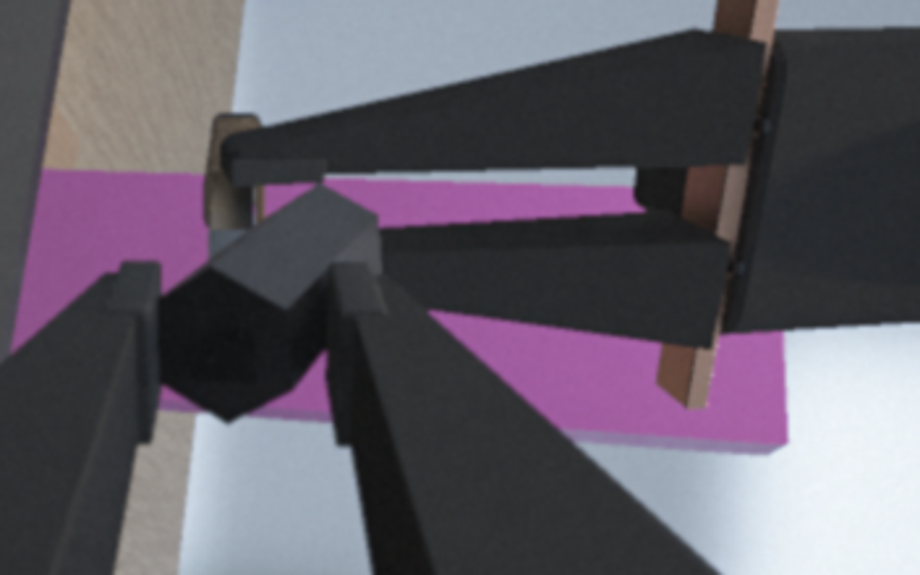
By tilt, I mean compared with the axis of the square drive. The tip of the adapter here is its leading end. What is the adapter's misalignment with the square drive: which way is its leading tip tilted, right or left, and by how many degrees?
Right, 20 degrees

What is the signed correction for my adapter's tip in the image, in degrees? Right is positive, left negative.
-20°

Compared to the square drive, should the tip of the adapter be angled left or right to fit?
Left.

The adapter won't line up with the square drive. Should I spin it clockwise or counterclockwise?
Spin it 6° clockwise.

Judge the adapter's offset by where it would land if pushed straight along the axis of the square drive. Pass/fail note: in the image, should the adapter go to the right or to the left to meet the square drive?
To the left

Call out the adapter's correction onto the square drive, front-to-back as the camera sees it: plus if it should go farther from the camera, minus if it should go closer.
+7.6 mm

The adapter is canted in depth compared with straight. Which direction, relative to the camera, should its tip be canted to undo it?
Toward the camera

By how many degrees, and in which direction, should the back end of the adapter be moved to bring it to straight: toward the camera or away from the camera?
3°, away from the camera

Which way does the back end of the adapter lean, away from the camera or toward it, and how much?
Toward the camera, 3 degrees.
